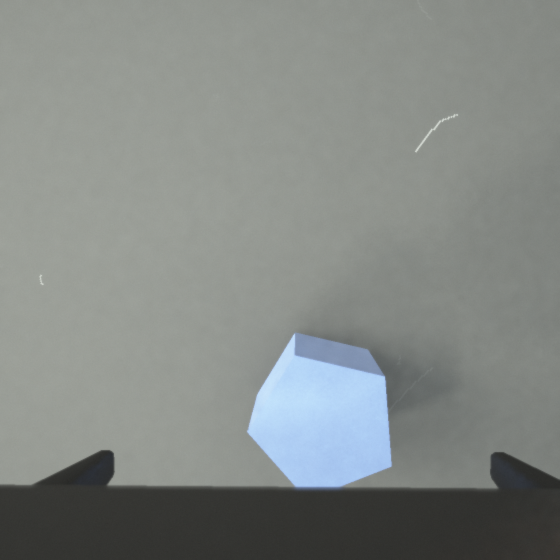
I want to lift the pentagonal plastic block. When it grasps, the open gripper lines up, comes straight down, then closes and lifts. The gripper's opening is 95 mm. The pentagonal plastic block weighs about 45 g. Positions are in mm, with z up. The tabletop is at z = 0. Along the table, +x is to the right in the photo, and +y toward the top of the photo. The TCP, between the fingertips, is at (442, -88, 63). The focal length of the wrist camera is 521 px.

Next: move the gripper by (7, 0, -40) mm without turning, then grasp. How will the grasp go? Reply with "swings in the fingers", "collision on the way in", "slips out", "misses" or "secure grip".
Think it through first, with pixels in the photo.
Open fingertips: (176, 413) and (465, 413)
Their height above the table: 24 mm
Way in: clear.
The fingers overlap it by 15 mm from their tips.
Width at the pads: 42 mm
Once gripped, the pads press on it head-on.
Weight: about 45 g
Center of mass: (322, 406), 4 mm horizontally from the middle of where it's gripped
The pads can hold that.
Answer: secure grip
